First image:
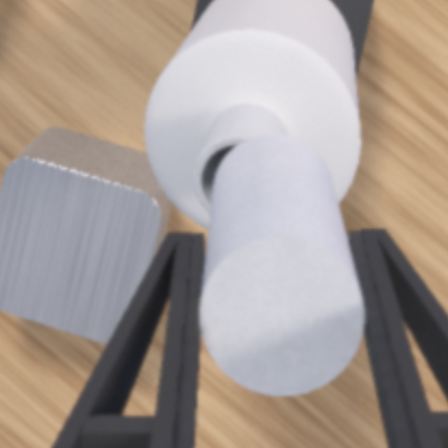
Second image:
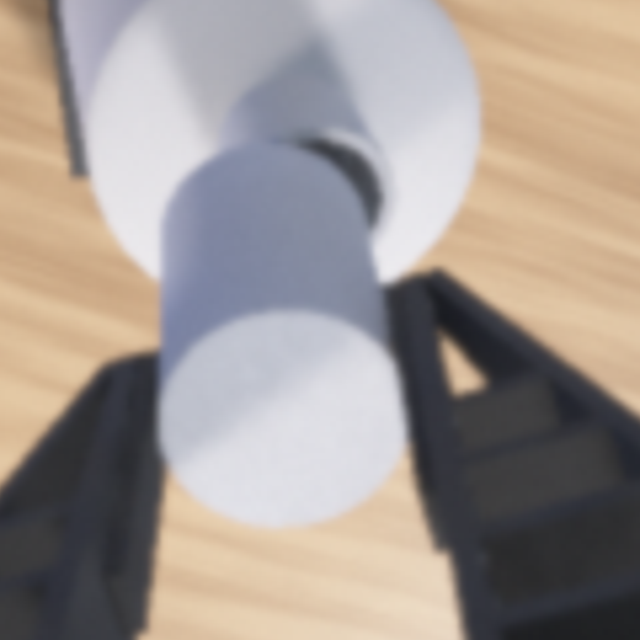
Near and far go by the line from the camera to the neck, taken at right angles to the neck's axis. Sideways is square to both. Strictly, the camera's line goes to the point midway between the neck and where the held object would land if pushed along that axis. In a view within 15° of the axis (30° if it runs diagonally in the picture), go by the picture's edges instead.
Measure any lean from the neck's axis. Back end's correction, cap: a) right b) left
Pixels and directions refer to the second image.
a

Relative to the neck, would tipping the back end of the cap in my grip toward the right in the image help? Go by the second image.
Yes

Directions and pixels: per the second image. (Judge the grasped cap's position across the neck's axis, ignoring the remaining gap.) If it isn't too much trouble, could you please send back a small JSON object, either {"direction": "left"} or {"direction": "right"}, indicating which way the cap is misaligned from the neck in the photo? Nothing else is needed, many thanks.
{"direction": "left"}

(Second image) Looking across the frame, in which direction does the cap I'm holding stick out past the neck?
To the left.

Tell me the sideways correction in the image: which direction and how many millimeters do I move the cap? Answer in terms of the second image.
Right, 5.5 mm
